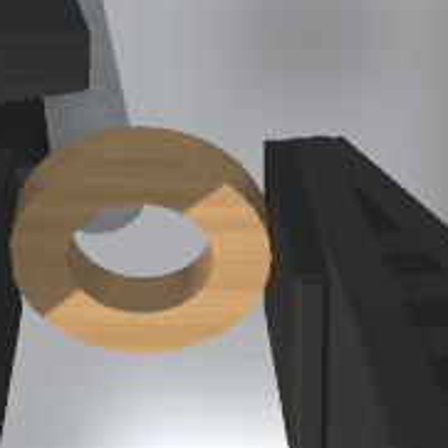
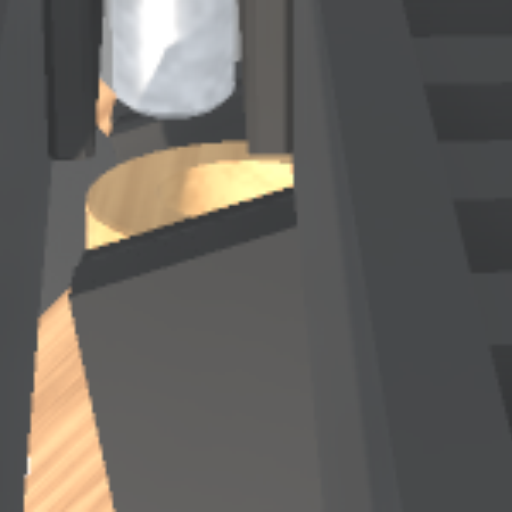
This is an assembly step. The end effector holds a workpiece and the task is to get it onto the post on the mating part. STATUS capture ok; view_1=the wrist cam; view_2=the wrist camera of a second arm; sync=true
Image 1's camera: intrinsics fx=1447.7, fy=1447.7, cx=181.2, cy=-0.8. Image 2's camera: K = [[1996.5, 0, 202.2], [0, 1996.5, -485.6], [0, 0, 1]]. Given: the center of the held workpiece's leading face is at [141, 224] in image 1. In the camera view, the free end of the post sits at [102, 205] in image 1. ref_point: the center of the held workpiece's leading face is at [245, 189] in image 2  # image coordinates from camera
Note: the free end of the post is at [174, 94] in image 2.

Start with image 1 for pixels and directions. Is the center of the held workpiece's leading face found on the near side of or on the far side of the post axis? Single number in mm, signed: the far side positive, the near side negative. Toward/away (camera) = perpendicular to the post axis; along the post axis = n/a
-4.3
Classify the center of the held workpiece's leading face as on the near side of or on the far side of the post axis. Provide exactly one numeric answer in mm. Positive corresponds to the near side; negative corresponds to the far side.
4.3
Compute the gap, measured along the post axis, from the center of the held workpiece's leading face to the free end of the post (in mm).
8.2
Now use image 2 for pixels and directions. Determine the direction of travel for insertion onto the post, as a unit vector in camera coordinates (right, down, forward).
[-0.01, -0.99, -0.17]
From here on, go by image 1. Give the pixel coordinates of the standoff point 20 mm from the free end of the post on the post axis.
[131, 369]
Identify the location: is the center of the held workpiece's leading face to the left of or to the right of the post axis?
right
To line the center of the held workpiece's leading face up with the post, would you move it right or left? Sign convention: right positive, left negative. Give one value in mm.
-3.1
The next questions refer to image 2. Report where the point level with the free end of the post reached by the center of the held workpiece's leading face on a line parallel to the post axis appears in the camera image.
[244, 77]
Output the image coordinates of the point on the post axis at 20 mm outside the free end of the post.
[179, 369]
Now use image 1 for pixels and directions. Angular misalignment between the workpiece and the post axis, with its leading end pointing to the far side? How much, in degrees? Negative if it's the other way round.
1.8
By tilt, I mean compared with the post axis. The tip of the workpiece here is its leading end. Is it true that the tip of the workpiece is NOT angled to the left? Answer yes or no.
yes
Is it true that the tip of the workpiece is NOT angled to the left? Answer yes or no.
yes
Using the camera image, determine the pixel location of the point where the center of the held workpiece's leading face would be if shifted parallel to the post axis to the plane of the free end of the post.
[129, 164]
